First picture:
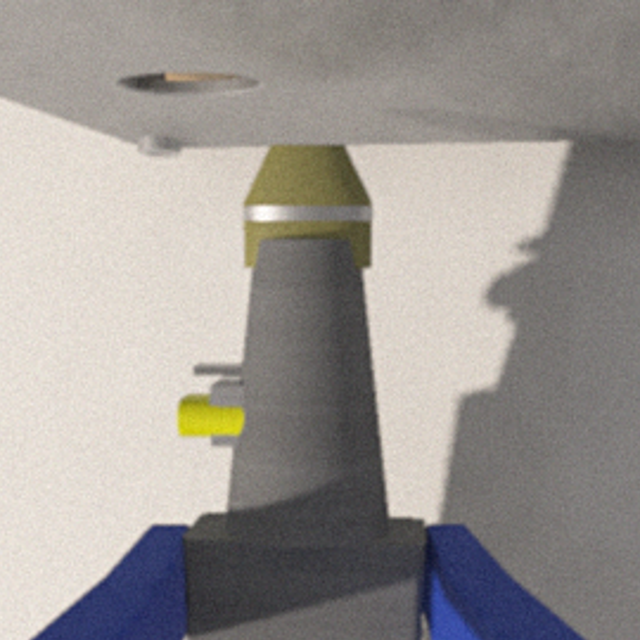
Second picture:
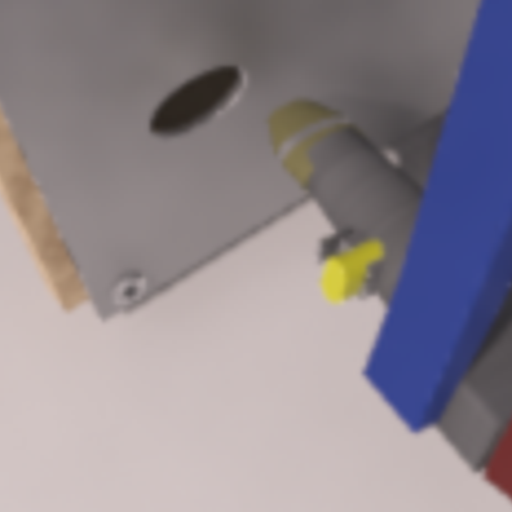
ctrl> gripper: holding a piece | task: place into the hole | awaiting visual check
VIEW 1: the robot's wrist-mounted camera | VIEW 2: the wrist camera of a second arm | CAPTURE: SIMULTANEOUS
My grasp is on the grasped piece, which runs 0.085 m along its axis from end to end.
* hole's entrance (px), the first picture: [189, 84]
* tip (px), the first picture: [307, 145]
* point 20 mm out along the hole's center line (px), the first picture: [182, 282]
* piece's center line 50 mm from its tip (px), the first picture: [307, 594]
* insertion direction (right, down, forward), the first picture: [0.06, -0.98, -0.19]
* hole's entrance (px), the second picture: [198, 101]
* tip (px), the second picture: [289, 111]
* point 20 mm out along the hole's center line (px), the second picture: [278, 188]
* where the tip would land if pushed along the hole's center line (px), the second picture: [269, 90]
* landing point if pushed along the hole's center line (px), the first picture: [310, 93]

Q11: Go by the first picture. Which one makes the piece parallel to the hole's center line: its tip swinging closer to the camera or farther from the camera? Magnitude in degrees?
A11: farther, 6°

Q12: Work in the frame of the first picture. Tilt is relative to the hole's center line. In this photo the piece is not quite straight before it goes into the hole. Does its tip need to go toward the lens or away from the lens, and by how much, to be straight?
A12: Away from the lens, 6°

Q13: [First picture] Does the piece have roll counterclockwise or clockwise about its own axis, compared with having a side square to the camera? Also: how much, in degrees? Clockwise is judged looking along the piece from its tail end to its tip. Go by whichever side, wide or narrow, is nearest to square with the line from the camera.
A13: counterclockwise, 6°

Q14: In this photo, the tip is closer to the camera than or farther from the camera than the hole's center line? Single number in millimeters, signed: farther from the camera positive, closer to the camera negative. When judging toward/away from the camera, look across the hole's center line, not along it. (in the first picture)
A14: 0.0

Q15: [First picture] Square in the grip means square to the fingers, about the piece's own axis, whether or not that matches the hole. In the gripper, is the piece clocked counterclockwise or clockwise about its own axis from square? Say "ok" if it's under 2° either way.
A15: counterclockwise

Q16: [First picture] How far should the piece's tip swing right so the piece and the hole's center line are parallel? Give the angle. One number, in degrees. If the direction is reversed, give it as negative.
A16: 4

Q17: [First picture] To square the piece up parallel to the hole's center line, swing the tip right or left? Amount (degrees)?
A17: right, 4°

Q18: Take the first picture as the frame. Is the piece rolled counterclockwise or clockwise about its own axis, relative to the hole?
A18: clockwise

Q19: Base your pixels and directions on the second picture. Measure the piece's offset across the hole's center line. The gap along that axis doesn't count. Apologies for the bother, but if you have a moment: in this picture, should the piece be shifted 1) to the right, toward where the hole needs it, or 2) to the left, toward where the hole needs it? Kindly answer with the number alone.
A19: 2

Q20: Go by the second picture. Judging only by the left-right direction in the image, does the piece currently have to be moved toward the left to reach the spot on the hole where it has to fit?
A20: Yes
